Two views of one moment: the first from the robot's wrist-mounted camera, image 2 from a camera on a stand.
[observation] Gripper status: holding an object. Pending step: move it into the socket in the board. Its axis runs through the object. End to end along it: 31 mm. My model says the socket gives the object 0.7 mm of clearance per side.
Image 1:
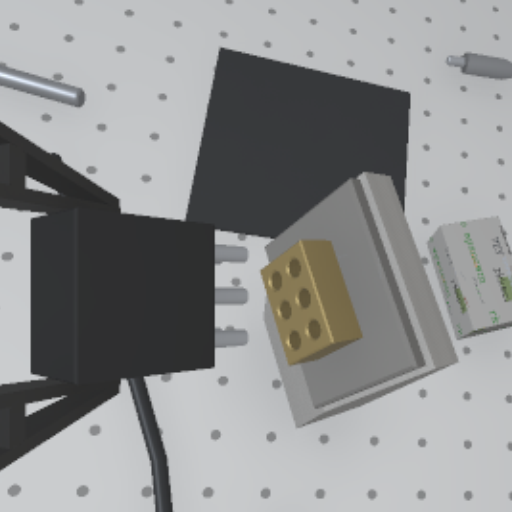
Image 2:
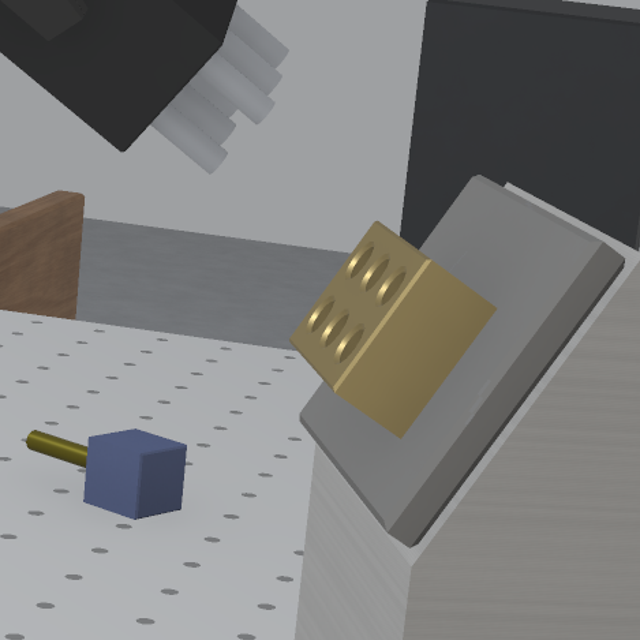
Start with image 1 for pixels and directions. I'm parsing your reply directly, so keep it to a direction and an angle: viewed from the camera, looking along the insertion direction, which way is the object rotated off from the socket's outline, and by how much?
clockwise 22°
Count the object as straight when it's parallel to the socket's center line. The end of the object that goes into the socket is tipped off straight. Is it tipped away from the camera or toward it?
away
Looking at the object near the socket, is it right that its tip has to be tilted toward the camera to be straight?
Yes
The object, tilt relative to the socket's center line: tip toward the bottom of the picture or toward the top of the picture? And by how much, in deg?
4° down
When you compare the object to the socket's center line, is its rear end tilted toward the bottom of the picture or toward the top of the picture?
up
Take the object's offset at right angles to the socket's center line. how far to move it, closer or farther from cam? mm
farther, 10.0 mm
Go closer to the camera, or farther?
Farther.
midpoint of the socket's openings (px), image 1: (293, 304)
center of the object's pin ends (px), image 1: (231, 296)
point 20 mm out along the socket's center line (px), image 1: (219, 311)
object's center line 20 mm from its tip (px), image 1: (127, 296)
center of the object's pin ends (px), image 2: (250, 110)
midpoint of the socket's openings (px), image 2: (354, 301)
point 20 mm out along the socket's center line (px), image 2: (217, 202)
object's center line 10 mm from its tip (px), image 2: (181, 52)
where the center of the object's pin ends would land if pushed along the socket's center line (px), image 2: (408, 228)
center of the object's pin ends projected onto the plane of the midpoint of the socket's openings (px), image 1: (319, 289)
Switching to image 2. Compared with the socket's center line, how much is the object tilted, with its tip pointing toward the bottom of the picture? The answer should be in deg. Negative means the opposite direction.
4
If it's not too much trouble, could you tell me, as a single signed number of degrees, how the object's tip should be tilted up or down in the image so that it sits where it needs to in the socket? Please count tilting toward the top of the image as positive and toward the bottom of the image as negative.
+4°
